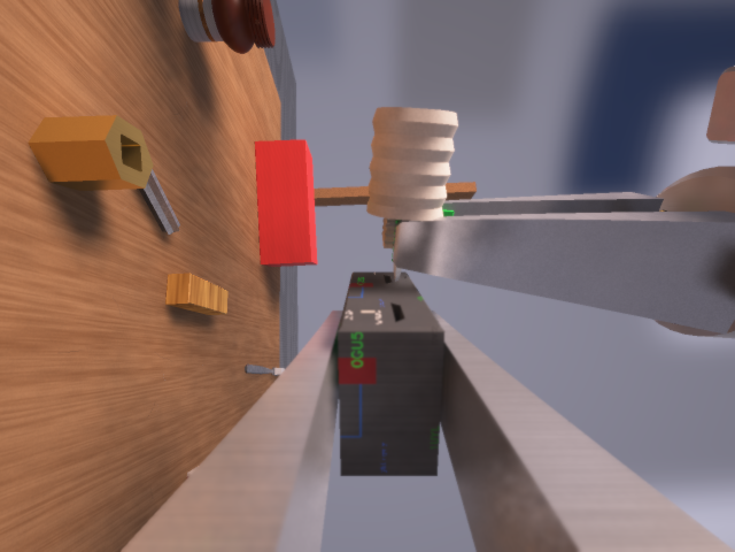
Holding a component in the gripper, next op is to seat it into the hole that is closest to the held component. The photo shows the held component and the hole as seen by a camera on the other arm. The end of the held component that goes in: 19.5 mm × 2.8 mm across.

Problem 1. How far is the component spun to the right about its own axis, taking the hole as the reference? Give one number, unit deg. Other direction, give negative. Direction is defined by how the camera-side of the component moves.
-0.4
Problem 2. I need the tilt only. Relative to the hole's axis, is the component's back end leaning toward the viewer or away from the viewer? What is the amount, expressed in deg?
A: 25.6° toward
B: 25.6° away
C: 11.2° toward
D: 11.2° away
C
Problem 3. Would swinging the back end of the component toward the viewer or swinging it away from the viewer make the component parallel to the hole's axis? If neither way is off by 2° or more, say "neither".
Away
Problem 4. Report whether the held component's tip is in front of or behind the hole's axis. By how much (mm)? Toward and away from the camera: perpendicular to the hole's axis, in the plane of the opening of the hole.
Can't tell exactly from this view: probably between 10 mm in front and 1 mm behind. A closer look or another angle would help.
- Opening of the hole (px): [387, 279]
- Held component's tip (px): [396, 276]
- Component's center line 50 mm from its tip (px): [408, 160]
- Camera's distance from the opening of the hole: 15.0 cm
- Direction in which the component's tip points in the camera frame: [-0.07, 0.92, 0.39]
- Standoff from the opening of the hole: 1 mm
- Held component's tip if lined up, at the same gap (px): [387, 275]
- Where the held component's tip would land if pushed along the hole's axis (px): [396, 279]
